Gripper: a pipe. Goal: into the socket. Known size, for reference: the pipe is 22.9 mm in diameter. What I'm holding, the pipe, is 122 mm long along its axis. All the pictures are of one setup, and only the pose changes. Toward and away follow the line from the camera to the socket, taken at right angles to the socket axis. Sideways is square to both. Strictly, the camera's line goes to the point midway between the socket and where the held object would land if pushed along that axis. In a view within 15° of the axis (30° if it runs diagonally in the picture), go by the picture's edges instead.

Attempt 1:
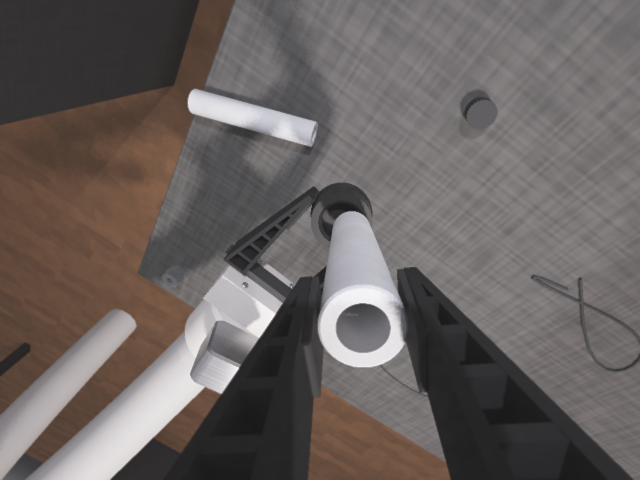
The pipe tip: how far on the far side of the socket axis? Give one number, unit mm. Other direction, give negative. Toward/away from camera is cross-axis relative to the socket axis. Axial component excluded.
3.4
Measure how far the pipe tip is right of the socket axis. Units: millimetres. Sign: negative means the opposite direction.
6.0
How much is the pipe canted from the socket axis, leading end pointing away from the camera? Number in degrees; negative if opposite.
8
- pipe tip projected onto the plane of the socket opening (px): [351, 227]

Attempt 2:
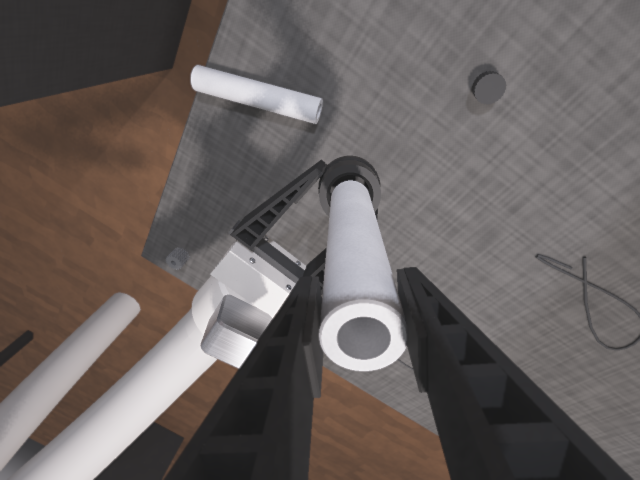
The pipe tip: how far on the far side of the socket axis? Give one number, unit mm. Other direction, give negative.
0.0
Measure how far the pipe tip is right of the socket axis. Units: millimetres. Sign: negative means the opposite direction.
0.0
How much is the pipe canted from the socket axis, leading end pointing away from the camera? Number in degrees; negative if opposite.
0
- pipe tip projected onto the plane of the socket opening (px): [349, 195]

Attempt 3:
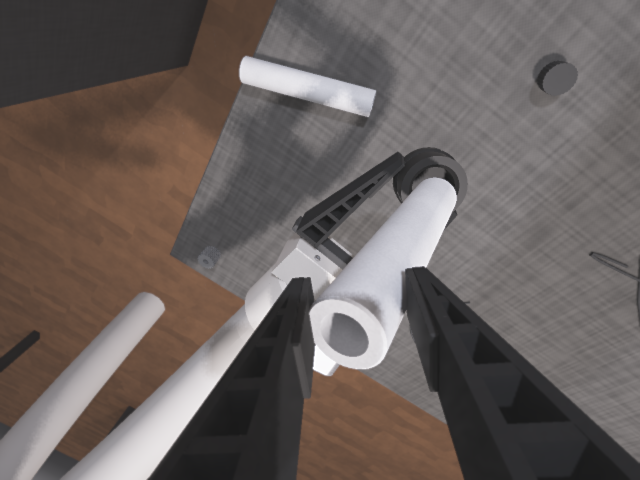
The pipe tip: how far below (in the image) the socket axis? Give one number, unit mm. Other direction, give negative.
2.1
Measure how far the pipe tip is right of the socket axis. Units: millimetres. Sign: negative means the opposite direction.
-2.5
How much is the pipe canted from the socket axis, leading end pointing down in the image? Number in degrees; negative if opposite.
-2
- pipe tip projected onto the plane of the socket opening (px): [429, 192]

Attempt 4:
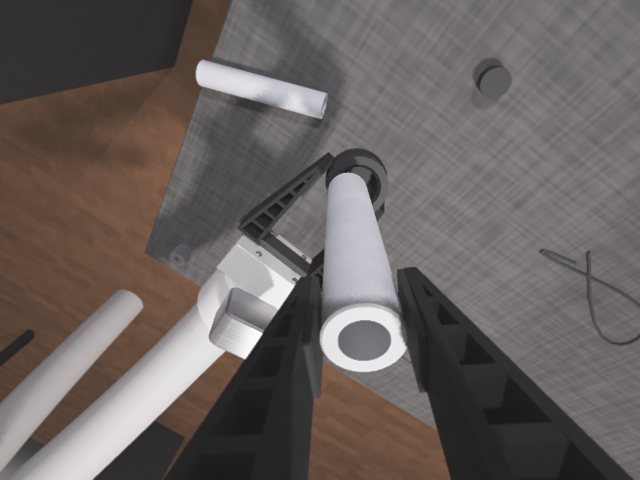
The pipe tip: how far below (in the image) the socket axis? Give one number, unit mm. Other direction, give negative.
-0.3
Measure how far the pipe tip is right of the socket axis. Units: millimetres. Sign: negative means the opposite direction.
-6.3
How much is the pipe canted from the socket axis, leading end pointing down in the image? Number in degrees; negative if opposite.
-3
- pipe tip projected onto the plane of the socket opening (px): [347, 187]

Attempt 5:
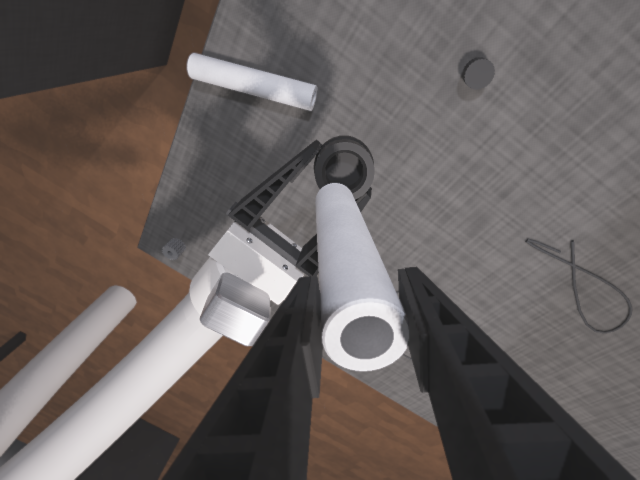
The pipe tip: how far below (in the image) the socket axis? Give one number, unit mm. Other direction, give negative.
12.9
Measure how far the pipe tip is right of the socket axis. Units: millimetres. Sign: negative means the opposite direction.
-6.0
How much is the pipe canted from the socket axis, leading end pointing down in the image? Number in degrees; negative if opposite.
1
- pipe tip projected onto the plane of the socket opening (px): [334, 192]

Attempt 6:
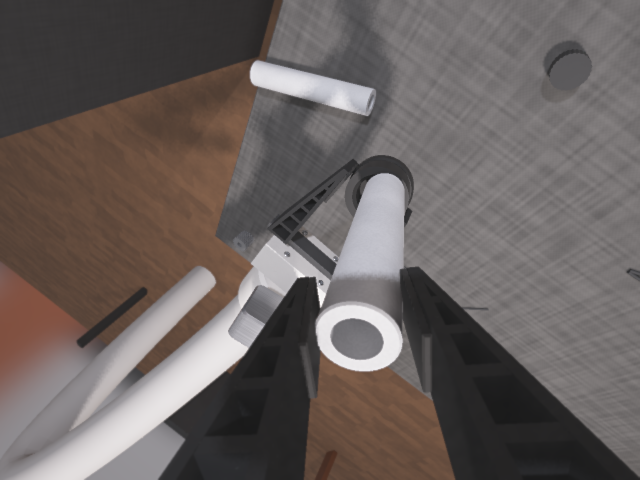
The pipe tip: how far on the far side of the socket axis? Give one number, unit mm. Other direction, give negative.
-5.7
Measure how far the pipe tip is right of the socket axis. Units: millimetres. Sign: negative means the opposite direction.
3.1
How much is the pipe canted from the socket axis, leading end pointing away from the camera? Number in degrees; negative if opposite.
2
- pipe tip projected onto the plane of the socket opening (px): [384, 191]

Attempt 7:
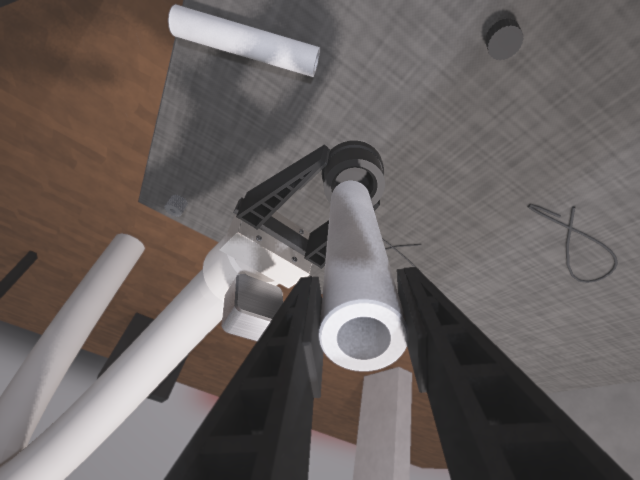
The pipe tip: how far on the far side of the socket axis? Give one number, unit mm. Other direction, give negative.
0.0
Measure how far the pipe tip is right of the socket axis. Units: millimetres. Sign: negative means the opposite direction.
-3.1
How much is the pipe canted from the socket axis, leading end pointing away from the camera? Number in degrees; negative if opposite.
16
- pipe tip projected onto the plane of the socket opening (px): [349, 187]

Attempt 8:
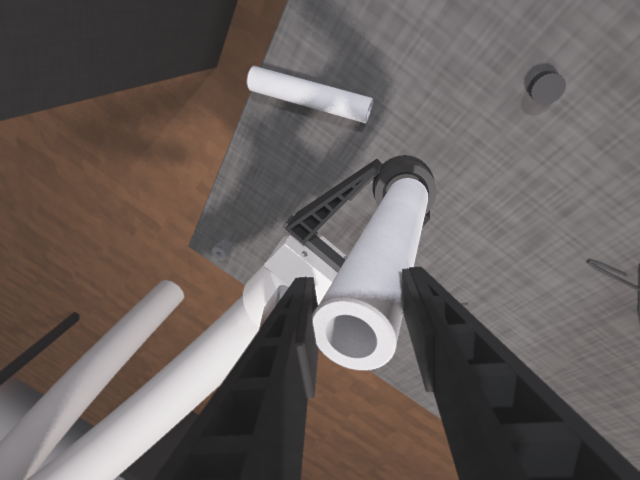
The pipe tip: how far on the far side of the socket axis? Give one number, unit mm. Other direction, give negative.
-4.1
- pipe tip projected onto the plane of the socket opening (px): [404, 188]
